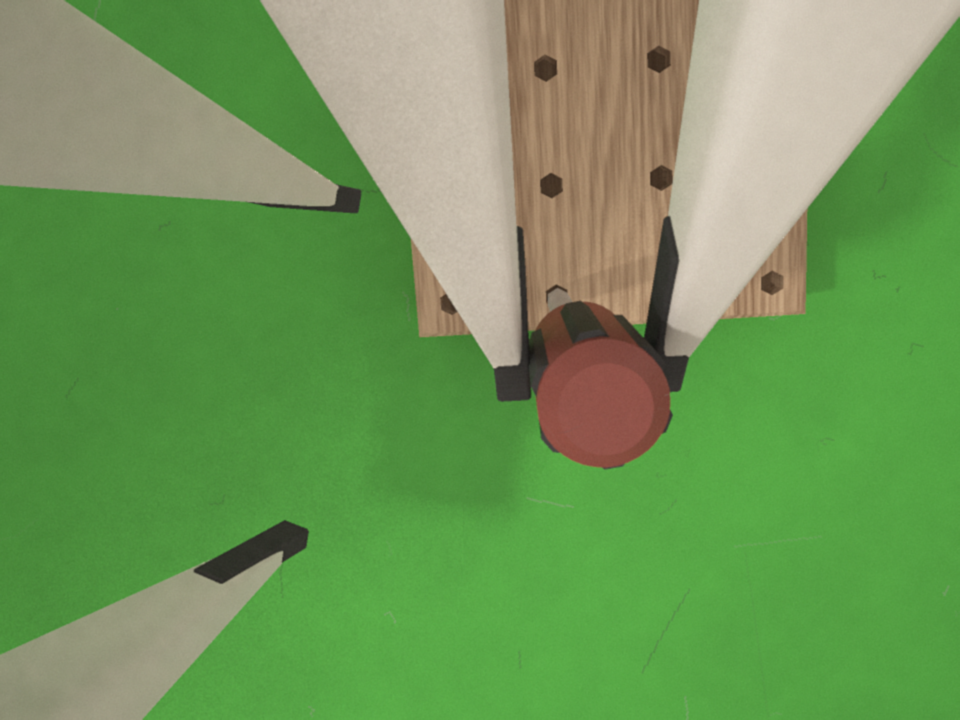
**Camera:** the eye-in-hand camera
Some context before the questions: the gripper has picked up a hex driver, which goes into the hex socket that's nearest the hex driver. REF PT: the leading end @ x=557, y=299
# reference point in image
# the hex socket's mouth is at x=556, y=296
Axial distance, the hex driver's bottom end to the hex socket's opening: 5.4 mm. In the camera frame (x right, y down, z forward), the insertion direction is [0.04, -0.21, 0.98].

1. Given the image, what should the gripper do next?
It's lined up and straight, so guide it straight in.
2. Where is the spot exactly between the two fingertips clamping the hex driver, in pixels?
x=586, y=377
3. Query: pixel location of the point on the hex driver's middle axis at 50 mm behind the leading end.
x=570, y=327
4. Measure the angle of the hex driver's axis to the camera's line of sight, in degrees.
8°
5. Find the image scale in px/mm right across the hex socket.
3.3
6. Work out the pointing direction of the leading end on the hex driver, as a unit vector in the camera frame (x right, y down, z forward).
[0.04, -0.21, 0.98]
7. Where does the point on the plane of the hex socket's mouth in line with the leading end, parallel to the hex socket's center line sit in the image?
x=556, y=296
